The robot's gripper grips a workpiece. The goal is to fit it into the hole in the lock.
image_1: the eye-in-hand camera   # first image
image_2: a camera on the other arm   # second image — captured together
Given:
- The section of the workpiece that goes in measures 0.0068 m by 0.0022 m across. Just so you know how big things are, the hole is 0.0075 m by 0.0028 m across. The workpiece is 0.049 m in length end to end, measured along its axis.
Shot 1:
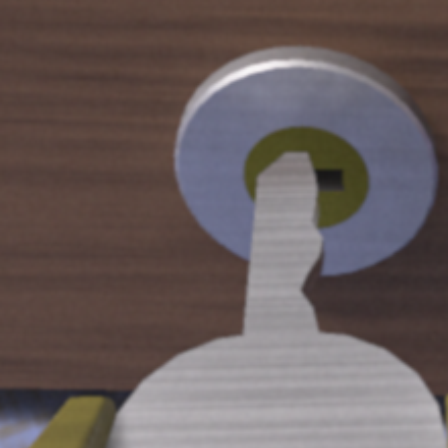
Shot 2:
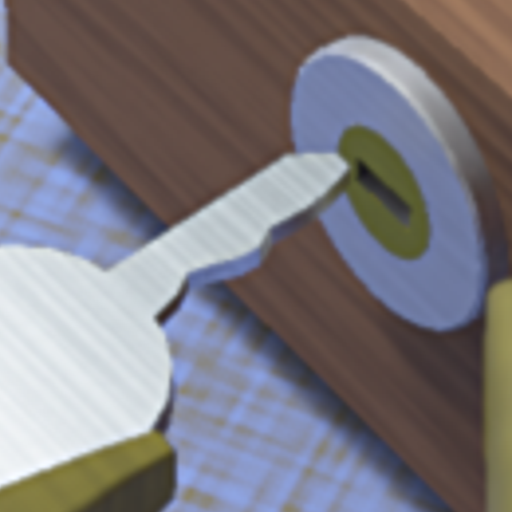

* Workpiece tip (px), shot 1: x=297, y=161
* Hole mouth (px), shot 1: x=306, y=179
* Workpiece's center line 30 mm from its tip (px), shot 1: x=280, y=418
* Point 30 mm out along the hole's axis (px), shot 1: x=281, y=397
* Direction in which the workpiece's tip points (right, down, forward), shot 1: [-0.02, -0.82, 0.57]
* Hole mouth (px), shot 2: x=383, y=193
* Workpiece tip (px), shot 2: x=342, y=168
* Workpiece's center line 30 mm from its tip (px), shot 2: x=56, y=353
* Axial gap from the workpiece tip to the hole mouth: 0.47 cm
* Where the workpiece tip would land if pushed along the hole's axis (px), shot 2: x=385, y=145
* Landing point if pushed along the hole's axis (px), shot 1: x=301, y=133
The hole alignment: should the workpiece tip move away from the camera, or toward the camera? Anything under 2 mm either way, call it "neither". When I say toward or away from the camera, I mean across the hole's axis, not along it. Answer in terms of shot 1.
Away
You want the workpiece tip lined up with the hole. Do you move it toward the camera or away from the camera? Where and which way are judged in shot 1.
Away
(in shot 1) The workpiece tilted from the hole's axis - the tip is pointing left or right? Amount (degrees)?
Left, 2 degrees
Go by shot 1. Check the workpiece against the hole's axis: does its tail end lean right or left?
Right
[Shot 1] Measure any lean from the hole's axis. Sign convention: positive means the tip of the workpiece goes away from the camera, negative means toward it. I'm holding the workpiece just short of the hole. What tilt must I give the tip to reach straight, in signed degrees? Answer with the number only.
6
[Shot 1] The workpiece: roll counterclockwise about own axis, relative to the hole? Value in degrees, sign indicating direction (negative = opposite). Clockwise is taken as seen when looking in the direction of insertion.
2
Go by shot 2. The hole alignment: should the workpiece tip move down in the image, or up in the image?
Down
